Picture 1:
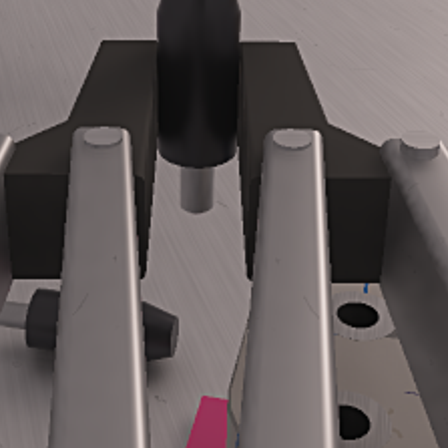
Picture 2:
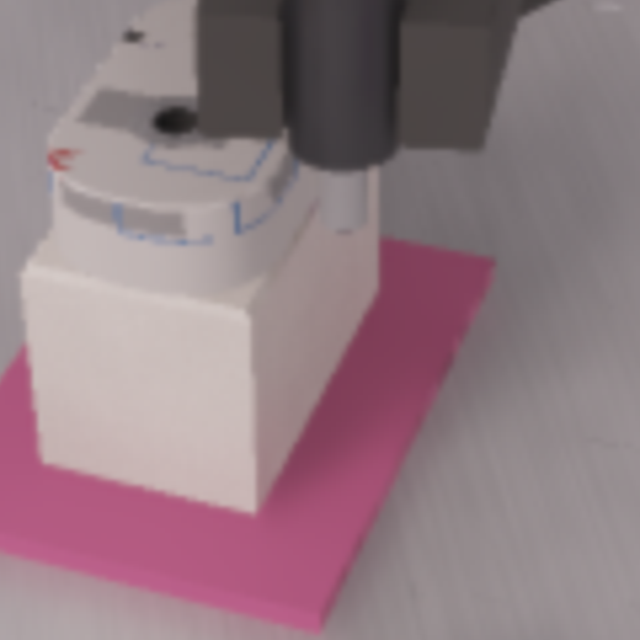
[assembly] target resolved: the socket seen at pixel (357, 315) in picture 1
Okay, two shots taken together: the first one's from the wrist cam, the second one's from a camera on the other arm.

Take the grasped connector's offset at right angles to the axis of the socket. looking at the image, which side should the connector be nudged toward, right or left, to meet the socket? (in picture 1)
right
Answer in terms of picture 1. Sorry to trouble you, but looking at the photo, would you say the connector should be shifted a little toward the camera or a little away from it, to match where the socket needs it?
toward
